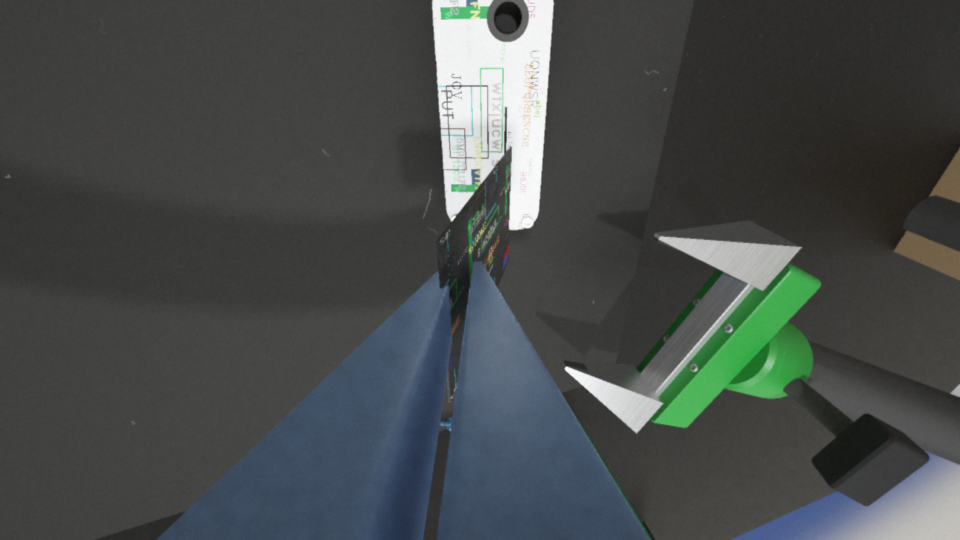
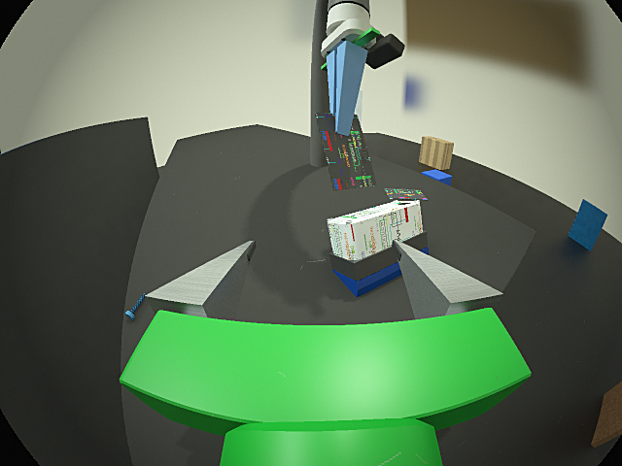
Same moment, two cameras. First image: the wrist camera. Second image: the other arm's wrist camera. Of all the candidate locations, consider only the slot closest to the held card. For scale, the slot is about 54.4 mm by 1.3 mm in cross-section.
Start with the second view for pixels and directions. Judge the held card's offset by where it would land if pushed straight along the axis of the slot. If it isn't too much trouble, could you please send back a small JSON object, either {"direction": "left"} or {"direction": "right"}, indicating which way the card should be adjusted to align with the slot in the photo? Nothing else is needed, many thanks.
{"direction": "right"}

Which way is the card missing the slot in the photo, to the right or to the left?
It's missing it to the left.

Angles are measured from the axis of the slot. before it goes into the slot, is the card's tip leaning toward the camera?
yes

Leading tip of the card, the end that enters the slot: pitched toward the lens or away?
Toward the lens

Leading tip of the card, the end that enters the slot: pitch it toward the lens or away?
Away

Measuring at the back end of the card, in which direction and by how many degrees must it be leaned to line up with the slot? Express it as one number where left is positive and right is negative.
-3°

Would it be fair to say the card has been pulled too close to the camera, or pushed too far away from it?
pulled

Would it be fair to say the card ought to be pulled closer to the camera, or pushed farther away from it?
pushed
